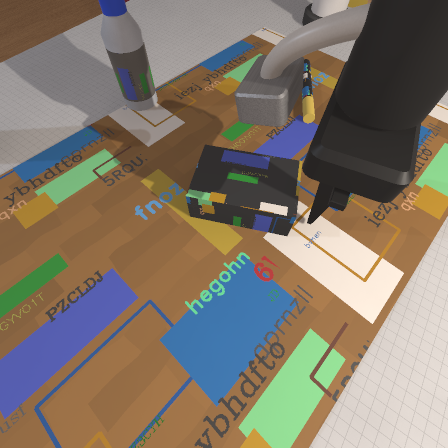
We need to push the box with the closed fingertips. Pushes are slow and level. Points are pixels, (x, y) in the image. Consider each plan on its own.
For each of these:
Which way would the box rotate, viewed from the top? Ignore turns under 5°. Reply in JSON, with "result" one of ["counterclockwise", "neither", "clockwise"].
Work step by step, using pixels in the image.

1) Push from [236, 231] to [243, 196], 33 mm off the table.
Center of mass: [245, 189]
The line of the push goes through the center of mass.
That leaves almost no lever to turn it.
Answer: {"result": "neither"}

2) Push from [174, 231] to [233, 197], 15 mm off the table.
Center of mass: [245, 189]
Looking along the push, its line passes 1 mm left of the center of mass.
The fingertip meets that side 42° from head-on, so it slides along it, and the force ends up left of the center of mass.
That turns it clockwise.
Answer: {"result": "clockwise"}

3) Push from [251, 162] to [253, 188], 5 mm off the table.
Center of mass: [245, 189]
Looking along the push, its line passes 12 mm left of the center of mass.
Pushing on the left turns it clockwise.
Answer: {"result": "clockwise"}
